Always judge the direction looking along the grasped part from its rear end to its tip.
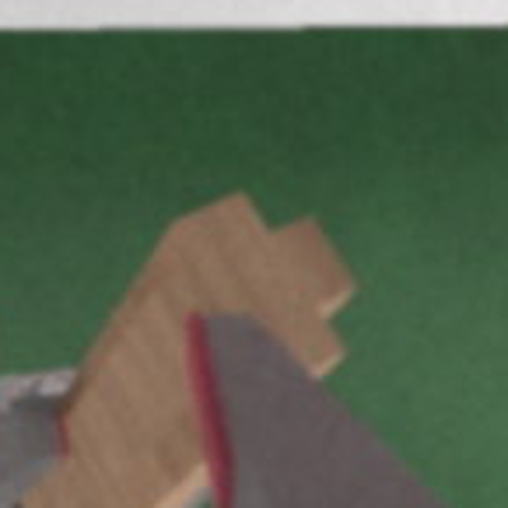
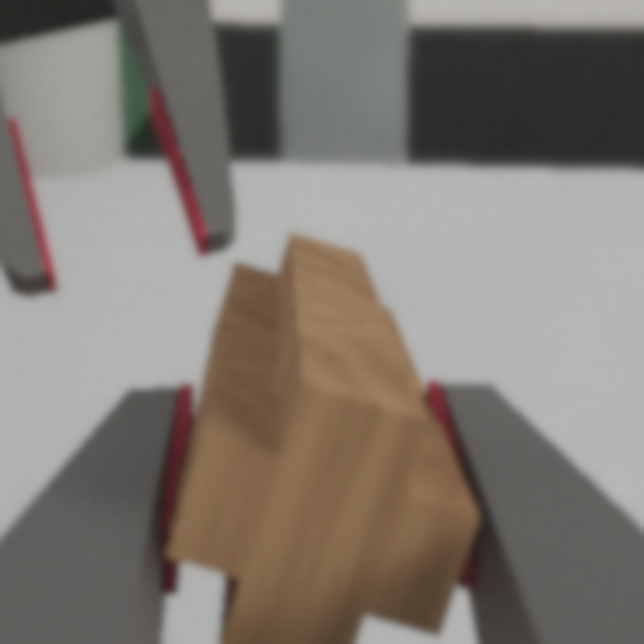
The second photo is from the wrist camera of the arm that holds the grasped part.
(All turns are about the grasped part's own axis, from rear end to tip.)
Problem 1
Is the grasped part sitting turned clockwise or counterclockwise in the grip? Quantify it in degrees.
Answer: Clockwise, 18 deg
